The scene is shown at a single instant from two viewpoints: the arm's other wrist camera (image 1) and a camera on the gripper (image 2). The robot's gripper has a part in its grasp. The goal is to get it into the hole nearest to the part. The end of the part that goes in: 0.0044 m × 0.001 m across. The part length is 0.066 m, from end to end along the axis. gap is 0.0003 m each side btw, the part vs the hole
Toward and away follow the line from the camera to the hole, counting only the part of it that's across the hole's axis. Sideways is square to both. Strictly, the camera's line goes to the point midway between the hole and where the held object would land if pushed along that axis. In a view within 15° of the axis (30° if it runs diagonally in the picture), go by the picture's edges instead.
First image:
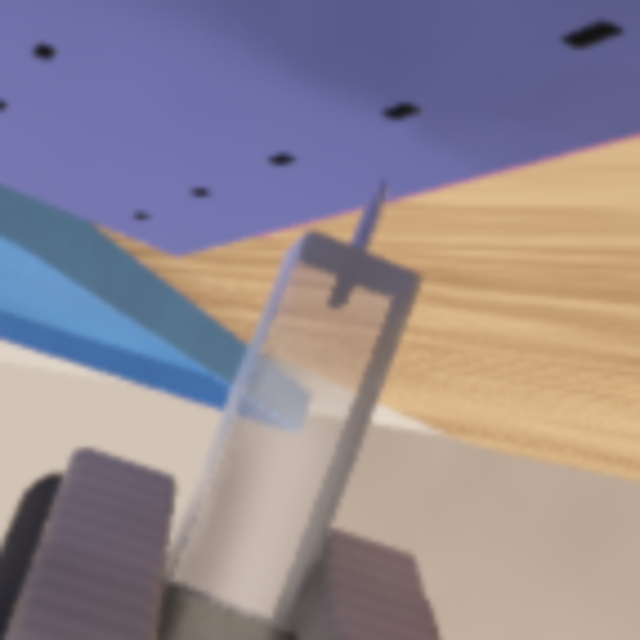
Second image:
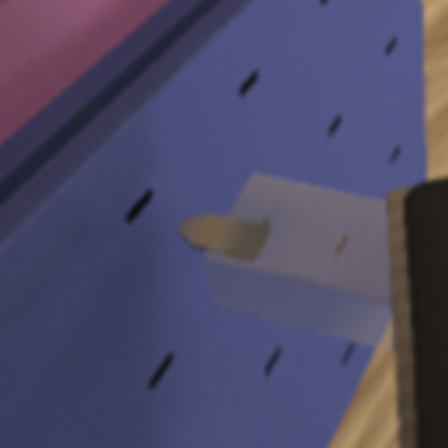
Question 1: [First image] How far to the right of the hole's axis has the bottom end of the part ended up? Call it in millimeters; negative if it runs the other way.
0
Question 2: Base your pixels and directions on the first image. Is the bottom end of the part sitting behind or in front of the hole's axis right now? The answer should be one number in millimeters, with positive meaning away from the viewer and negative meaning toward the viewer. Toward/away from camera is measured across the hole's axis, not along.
-2
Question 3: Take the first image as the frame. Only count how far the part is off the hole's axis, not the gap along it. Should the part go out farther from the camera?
Yes
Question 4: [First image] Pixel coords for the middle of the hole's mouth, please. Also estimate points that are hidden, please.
(400, 112)
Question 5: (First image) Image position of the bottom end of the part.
(383, 183)
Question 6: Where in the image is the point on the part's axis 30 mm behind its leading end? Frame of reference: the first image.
(233, 574)
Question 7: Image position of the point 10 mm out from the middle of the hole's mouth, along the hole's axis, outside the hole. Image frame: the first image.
(357, 236)
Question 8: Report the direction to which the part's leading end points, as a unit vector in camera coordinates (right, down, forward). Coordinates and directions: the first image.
[0.36, -0.92, 0.15]
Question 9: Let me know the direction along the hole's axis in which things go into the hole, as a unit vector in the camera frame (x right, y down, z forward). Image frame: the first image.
[0.33, -0.94, 0.13]
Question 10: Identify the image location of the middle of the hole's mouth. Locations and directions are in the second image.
(139, 206)
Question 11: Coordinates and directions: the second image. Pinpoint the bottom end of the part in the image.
(181, 225)
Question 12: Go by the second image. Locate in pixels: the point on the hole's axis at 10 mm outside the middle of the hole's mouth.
(222, 222)
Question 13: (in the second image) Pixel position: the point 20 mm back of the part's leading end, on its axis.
(355, 266)
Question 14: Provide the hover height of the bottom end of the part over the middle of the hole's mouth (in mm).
6 mm
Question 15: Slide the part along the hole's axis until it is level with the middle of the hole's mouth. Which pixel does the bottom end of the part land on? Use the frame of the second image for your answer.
(131, 216)
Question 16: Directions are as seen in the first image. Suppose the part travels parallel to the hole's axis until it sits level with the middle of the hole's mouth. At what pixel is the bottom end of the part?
(409, 107)
